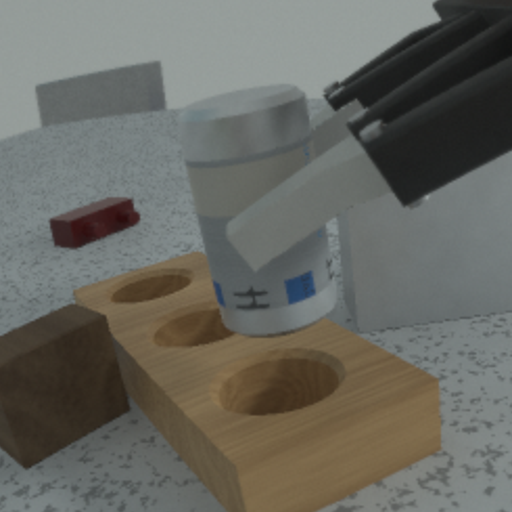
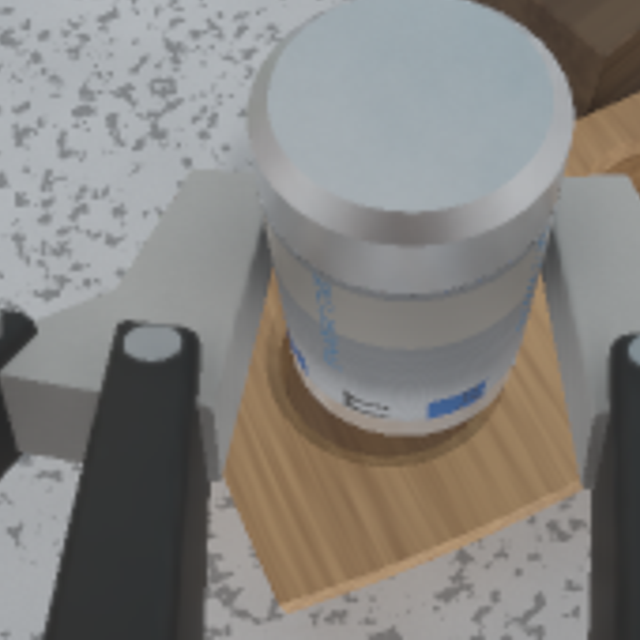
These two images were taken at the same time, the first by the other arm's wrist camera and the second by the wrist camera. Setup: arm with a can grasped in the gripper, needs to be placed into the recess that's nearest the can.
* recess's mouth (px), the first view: [276, 378]
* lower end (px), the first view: [281, 313]
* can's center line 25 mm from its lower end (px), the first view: [261, 215]
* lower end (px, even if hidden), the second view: [405, 339]
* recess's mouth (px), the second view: [387, 355]
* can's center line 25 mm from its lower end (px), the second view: [407, 249]
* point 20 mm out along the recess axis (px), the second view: [393, 305]
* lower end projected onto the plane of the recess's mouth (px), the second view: [399, 377]
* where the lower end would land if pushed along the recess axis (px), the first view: [289, 373]
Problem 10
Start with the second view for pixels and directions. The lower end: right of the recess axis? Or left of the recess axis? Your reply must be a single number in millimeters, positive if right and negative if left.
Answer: 2
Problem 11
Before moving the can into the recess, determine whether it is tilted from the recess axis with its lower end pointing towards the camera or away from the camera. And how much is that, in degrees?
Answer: 3° towards
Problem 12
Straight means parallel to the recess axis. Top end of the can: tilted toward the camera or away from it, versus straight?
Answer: Away
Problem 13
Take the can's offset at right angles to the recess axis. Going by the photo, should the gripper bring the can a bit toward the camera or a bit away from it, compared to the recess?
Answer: A bit away from the camera, 3 mm.
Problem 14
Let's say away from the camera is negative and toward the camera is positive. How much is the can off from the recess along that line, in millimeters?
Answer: +3 mm
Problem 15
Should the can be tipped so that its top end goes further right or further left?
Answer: right
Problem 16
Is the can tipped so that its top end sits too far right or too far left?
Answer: left
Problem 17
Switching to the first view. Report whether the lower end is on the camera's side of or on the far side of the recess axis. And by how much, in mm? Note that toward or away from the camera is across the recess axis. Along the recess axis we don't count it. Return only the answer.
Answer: 2 mm to the far side
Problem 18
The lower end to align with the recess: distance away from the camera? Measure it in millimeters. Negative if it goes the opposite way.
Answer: -2
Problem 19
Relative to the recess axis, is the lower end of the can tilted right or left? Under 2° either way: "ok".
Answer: right
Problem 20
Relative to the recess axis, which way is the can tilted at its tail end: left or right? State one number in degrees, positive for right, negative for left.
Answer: -4
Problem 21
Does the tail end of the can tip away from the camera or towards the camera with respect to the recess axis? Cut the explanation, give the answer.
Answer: towards
